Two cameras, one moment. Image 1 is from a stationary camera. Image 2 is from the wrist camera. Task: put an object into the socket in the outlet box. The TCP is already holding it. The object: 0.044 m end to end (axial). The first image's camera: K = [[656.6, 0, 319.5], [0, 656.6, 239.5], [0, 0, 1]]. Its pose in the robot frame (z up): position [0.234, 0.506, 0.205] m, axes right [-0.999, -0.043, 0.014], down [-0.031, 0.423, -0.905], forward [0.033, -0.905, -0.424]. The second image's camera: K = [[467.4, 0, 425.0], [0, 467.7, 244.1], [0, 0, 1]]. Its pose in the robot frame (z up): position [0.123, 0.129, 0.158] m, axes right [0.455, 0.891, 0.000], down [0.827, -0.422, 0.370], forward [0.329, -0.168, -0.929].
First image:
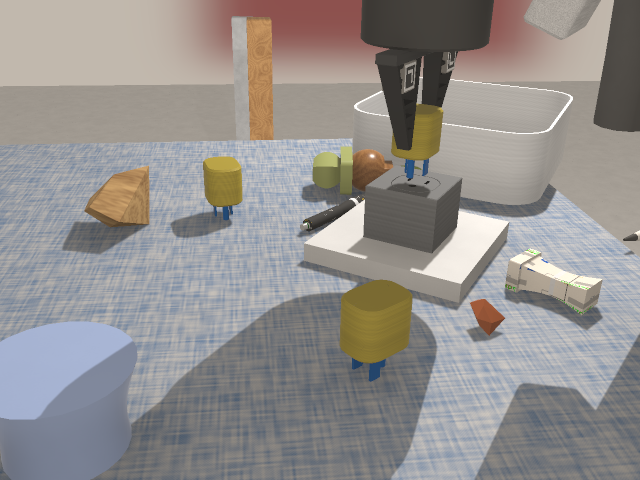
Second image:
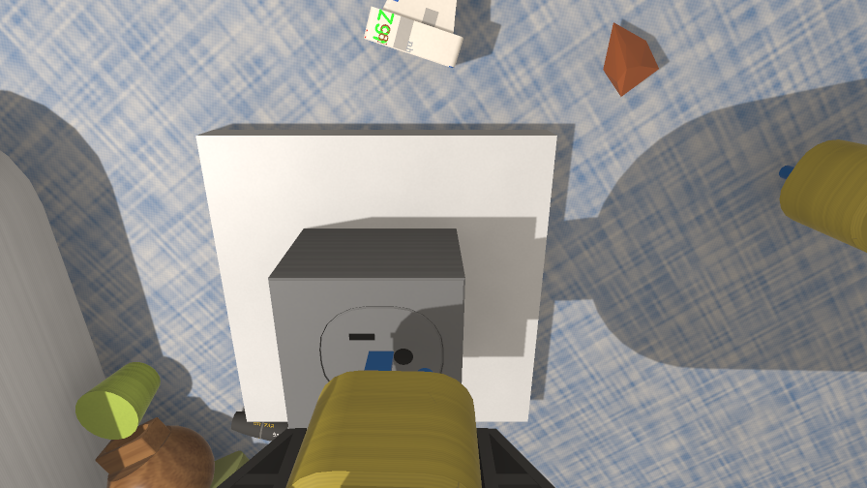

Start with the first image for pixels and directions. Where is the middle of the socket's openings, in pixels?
(415, 183)

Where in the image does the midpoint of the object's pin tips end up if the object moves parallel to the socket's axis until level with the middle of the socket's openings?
(412, 185)

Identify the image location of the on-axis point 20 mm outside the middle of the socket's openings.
(418, 154)

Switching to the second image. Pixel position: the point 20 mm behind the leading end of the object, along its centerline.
(395, 431)

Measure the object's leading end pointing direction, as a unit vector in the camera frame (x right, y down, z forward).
[0.03, -0.37, 0.93]

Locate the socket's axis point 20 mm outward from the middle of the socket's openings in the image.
(374, 407)

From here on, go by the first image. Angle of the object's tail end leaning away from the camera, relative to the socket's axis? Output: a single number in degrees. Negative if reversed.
2

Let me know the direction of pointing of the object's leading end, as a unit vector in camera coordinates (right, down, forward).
[-0.03, 0.92, 0.40]

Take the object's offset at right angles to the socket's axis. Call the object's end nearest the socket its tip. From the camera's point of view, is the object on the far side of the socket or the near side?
The near side

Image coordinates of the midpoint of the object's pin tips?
(413, 175)

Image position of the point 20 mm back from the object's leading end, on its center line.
(415, 146)

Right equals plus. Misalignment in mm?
-2.1 mm

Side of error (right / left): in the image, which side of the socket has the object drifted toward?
Left

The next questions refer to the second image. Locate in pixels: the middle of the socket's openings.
(381, 356)

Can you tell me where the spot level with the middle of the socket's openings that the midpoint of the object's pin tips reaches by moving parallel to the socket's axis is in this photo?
(403, 357)

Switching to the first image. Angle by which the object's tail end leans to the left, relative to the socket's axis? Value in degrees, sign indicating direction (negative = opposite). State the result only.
-1

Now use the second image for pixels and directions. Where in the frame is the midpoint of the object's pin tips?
(402, 373)
